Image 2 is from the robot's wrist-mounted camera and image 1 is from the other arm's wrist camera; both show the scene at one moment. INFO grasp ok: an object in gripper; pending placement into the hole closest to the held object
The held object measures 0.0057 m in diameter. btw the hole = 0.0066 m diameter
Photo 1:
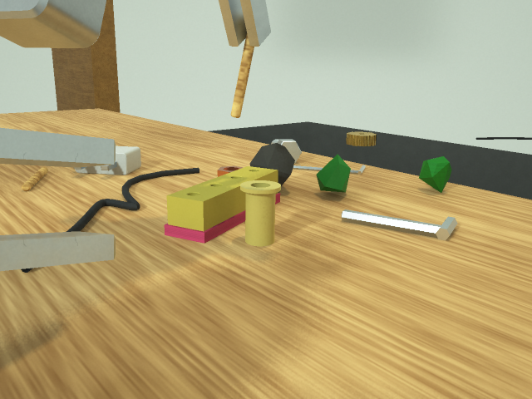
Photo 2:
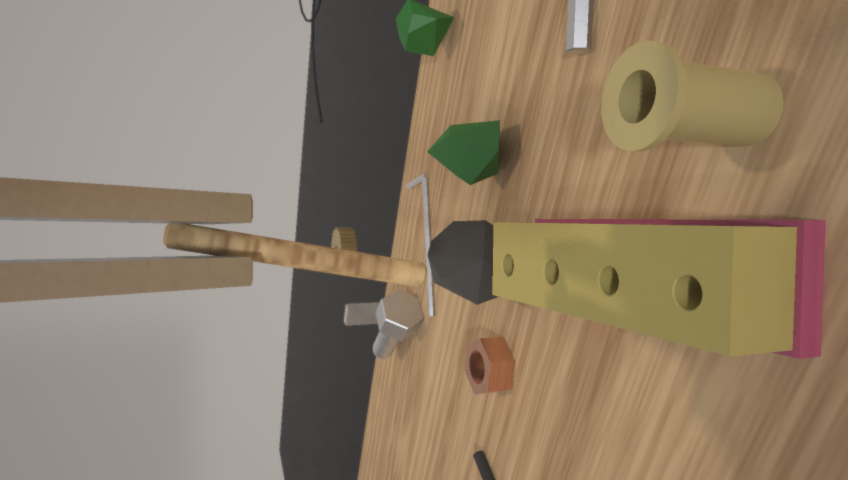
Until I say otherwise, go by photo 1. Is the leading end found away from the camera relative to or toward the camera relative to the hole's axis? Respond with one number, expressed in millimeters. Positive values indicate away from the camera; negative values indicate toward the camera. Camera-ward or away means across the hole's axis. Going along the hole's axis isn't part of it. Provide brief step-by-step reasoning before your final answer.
Photo 1: leading end at (235, 117), hole at (236, 177)
Photo 2: leading end at (424, 275), hole at (550, 271)
Let g be the gap along the axis, d the offset away from photo 1's camera, and s the offset to the right in photo 1
s ≈ -0.7 mm
In photo 1 it looks 34.6 mm out along the axis: 0.97 g + 0.23 d = 34.6
In photo 2 it looks 0.1 mm across the axis (down is positive): 0.42 d - 0.91 s = 0.1
Solving: g = 36.0 mm, d = -1.3 mm
So: -1.3
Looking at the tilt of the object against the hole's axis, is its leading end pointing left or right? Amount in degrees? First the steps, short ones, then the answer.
Leading end at (235, 117)
30 mm back along its center line: (245, 64)
If it were straight, that would be at (235, 63)
The difference has a component of 10.6 px right
At about 1.78 px/mm, that's 10.6 / 1.78 = 6.0 mm
Its tail end leans asin(6.0 / 30) = 12° that way, so its leading end points left
So: Left, 12°
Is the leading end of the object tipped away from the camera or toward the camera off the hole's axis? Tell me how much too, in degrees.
Toward, 1°
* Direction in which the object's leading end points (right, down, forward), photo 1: [-0.21, 0.95, 0.24]
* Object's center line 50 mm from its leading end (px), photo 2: (200, 239)
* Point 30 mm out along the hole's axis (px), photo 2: (445, 274)
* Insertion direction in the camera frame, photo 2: [0.93, 0.00, 0.37]
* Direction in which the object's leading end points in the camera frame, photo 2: [0.95, 0.17, 0.26]
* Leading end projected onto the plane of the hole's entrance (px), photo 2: (553, 272)
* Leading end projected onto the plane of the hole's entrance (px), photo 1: (235, 177)
